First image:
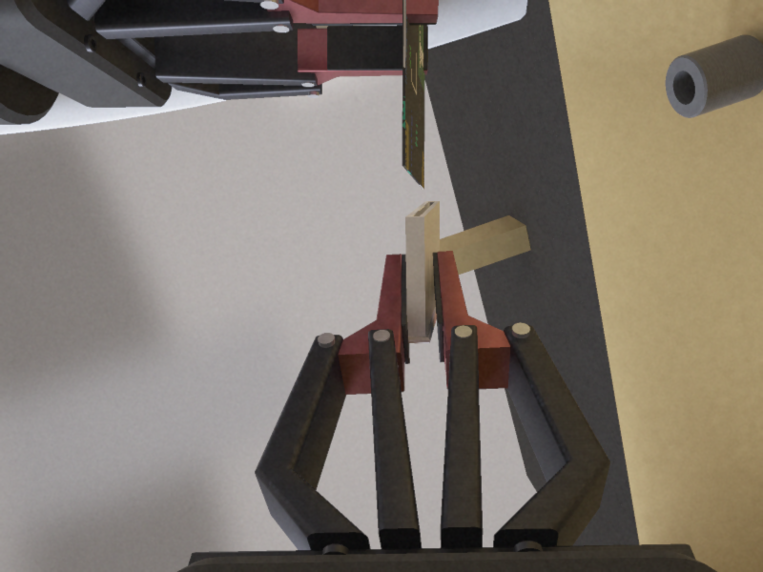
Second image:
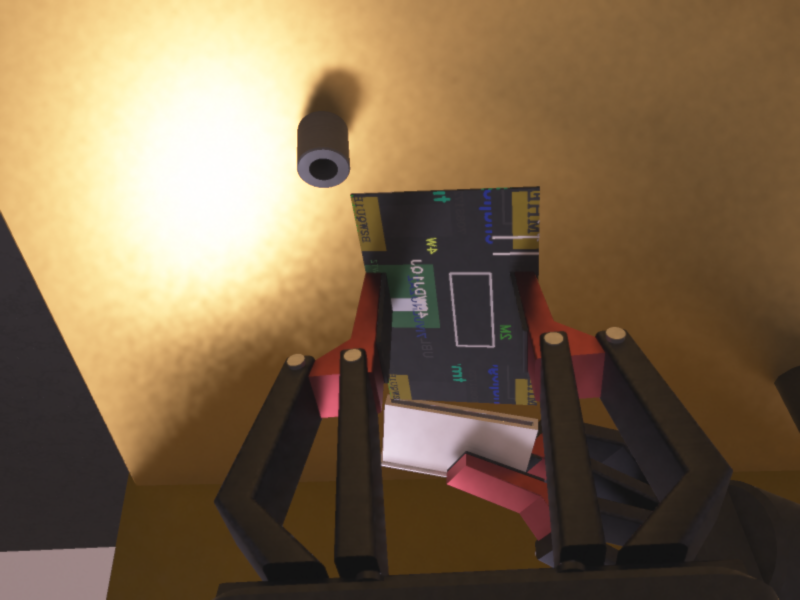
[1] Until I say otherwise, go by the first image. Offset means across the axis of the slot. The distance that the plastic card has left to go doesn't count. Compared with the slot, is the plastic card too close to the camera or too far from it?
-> Too far
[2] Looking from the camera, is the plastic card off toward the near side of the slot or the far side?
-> Far side
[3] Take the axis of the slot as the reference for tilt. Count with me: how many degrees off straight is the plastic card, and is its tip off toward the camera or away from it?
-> 10 degrees, toward the camera.
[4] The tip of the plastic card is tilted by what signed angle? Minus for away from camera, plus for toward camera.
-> +10°
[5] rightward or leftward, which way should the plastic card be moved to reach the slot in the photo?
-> rightward
